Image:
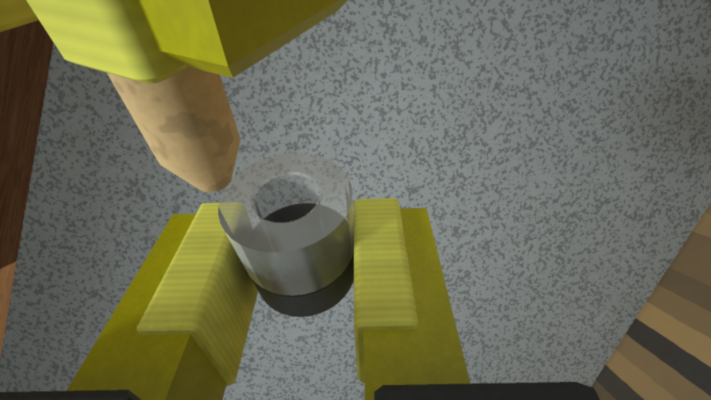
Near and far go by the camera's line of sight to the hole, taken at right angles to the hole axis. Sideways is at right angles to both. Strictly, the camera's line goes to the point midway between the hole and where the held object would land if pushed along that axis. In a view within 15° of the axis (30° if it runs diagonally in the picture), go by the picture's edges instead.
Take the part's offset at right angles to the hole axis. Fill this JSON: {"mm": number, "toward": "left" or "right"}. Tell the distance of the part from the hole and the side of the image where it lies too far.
{"mm": 9.0, "toward": "left"}

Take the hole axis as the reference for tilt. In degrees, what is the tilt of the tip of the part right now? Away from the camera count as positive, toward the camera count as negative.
-2°

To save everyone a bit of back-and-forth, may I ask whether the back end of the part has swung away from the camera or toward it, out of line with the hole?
Away

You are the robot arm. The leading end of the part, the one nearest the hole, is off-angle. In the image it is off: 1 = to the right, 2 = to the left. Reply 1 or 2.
2
